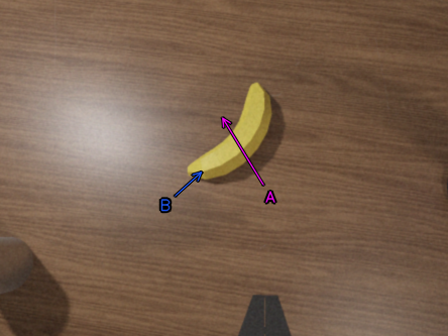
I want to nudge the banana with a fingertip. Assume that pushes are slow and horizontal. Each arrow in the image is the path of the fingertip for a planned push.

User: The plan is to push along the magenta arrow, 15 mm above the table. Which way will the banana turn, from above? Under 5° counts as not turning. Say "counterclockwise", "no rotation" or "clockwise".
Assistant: clockwise
